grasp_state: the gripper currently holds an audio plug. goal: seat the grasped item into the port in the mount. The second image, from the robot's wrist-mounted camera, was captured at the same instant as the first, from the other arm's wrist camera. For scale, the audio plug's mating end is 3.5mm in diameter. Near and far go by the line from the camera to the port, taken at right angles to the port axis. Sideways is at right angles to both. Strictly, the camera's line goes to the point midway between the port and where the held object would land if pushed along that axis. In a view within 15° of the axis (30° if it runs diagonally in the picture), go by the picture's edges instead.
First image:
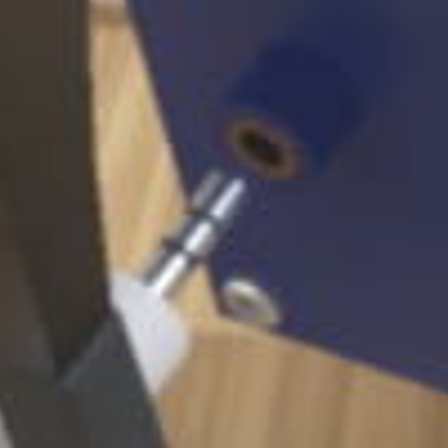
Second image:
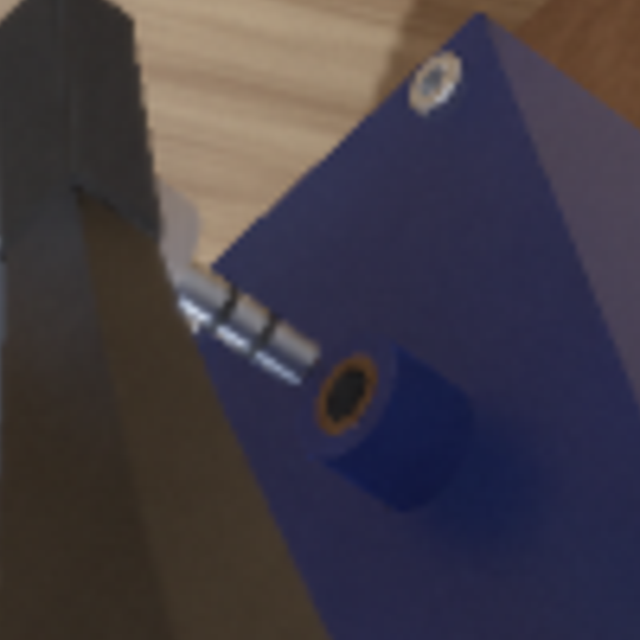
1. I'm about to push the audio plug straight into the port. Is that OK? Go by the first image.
Yes. It's lined up and straight, so push it straight in.
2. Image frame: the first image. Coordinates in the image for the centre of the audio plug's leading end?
(233, 184)
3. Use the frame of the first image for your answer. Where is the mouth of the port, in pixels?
(262, 149)
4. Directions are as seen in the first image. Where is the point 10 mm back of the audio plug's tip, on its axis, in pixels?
(162, 276)
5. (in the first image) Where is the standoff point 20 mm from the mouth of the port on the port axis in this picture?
(119, 334)
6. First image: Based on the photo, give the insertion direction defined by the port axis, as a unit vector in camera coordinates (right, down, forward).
[0.43, -0.67, 0.60]
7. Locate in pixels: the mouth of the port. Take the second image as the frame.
(346, 394)
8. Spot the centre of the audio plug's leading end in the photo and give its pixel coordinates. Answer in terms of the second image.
(304, 364)
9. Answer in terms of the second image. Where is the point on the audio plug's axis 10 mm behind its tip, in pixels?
(196, 291)
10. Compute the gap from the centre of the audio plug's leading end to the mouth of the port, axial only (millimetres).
4.1 mm
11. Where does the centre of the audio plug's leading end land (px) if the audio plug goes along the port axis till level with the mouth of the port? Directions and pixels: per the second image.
(347, 394)
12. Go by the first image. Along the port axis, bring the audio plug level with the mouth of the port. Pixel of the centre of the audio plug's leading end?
(261, 148)
